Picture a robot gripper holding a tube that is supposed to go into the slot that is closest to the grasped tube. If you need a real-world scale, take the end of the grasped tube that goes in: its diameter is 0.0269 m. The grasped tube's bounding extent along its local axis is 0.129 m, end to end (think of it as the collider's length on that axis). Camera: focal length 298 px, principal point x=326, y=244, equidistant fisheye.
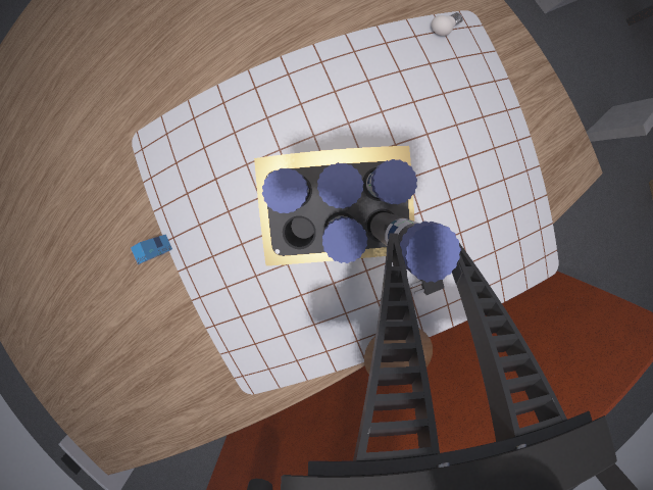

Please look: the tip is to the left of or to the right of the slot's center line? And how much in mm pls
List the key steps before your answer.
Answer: Tip at x=383, y=226, slot at x=382, y=225
Gap along the axis ≈ 2.9 mm
Pushed straight in, it lands at x=383, y=225
Its miss has a component of 1.1 px to the right
Scale that way ≈ 1.0 px/mm
Offset = 1.1 / 1.0 = 1.1 mm
Answer: Right, 1.1 mm
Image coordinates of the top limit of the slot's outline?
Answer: x=382, y=210
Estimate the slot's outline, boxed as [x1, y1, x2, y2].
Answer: [367, 210, 396, 240]
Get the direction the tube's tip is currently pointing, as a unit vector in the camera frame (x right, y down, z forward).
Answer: [-0.03, -0.18, 0.98]
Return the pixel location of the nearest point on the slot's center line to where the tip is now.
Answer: x=382, y=226
